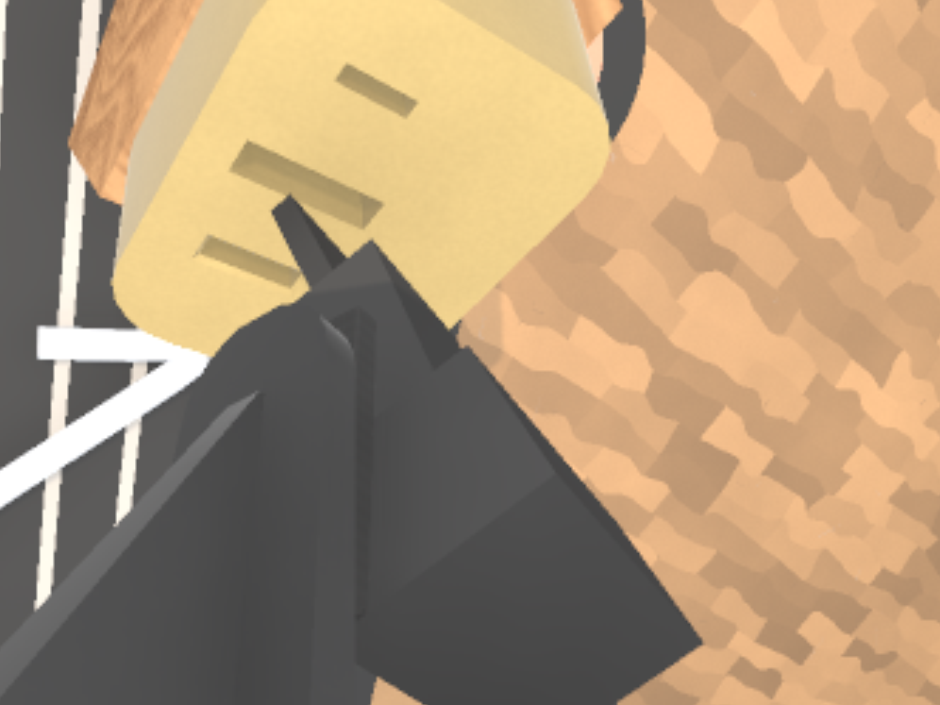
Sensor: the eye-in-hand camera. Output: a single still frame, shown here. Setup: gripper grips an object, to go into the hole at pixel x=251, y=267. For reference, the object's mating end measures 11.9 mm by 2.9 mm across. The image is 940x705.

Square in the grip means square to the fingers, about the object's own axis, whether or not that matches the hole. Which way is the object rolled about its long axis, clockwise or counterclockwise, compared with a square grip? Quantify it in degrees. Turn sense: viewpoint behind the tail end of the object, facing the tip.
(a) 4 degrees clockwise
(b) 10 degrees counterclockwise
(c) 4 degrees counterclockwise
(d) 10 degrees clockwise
a
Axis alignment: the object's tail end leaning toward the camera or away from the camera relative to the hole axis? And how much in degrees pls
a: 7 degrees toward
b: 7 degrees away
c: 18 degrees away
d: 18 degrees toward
d
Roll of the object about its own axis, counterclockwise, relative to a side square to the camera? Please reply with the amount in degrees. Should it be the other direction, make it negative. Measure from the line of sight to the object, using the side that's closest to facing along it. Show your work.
Across its tip, its midline runs from (302, 243) to (320, 228)
Square to the camera, that would run from (301, 241) to (322, 230)
So it's rolled about 12° counterclockwise
So: 12
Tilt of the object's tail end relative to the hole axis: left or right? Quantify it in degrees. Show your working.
Tip at (311, 235)
50 mm back along its center line: (475, 531)
If it were straight, that would be at (319, 651)
The difference has a component of 138.6 px right
At about 12.24 px/mm, that's 138.6 / 12.24 = 11.3 mm
Its tail end leans asin(11.3 / 50) = 13° that way, so its tip points left
So: right, 13 degrees
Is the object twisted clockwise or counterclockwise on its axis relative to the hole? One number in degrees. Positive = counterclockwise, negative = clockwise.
-25
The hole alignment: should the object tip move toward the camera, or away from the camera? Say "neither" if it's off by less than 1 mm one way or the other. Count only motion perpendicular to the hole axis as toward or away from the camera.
away
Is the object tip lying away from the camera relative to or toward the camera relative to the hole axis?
toward
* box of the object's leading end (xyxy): [271, 193, 349, 274]
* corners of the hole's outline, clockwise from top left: (210, 239), (303, 276), (290, 292), (198, 257)
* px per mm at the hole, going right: 8.2
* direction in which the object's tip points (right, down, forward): [-0.33, -0.62, 0.71]
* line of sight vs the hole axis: 46 degrees
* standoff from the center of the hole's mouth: 3.5 mm
